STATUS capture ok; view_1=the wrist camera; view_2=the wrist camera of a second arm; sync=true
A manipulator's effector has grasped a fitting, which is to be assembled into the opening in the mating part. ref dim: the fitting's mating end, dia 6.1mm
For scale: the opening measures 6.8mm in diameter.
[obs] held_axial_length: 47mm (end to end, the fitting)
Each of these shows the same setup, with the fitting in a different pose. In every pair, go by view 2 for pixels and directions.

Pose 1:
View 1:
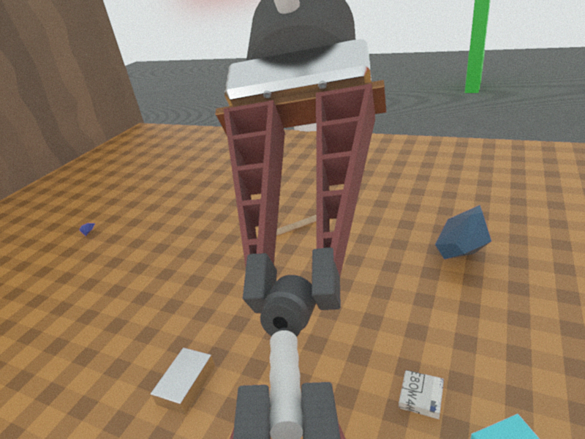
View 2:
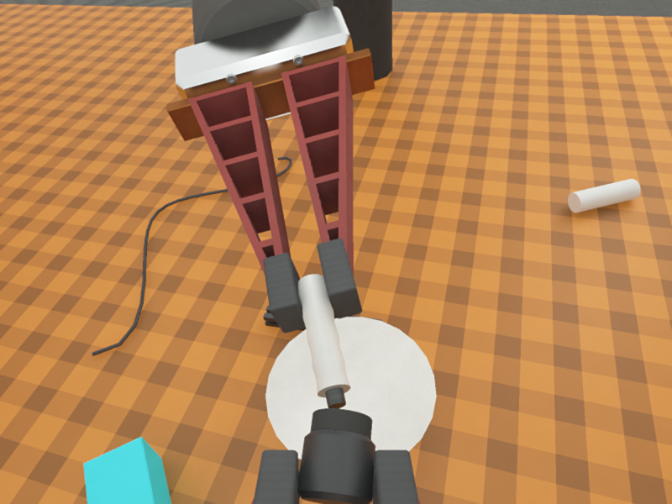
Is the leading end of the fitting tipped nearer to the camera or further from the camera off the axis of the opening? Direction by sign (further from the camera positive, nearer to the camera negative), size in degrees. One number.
-4
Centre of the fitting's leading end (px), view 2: (337, 406)

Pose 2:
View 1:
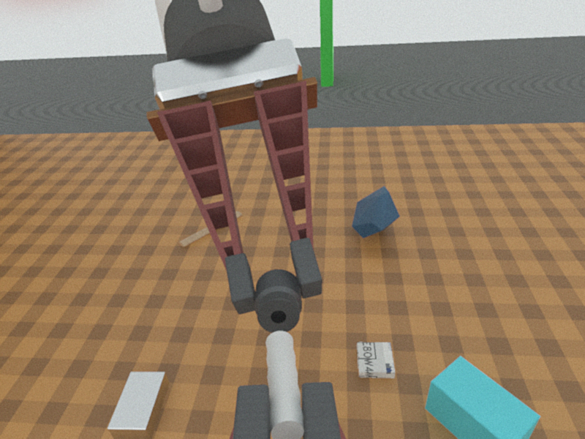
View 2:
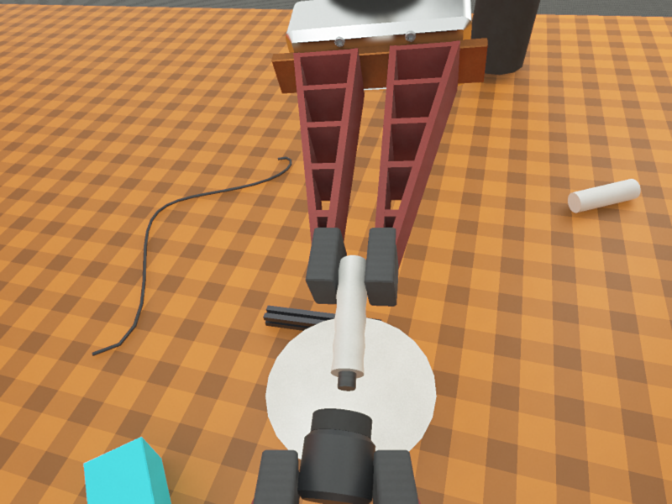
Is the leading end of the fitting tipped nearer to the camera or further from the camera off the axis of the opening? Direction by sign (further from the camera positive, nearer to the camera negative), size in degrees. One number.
0
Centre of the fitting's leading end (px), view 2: (346, 388)
